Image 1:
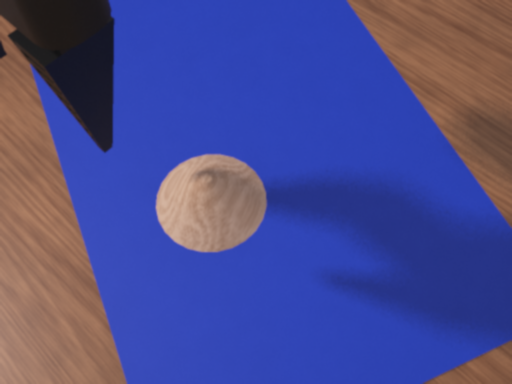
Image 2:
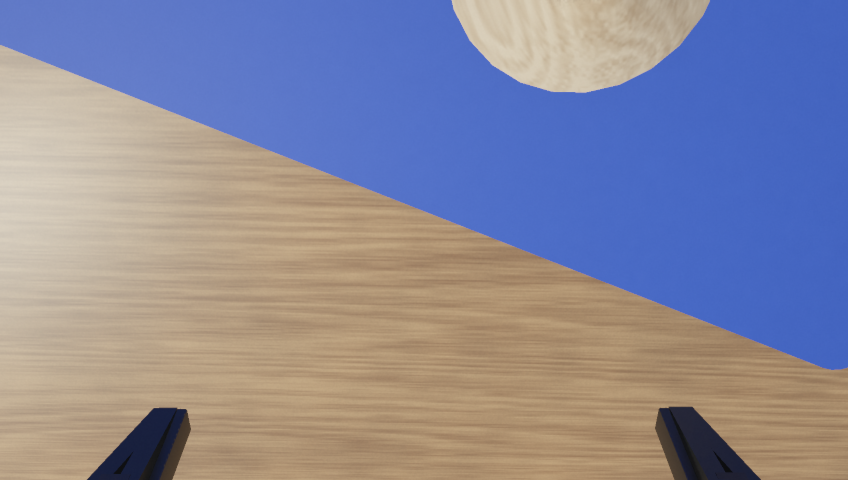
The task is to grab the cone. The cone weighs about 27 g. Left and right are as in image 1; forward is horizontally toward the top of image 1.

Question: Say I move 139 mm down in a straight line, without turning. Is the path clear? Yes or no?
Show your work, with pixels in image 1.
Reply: Path of the gripper's tip: (50, 98) to (118, 224)
Height above the table: 119 mm to -20 mm
After 120 mm, a finger hits the table at (147, 250).
Answer: No
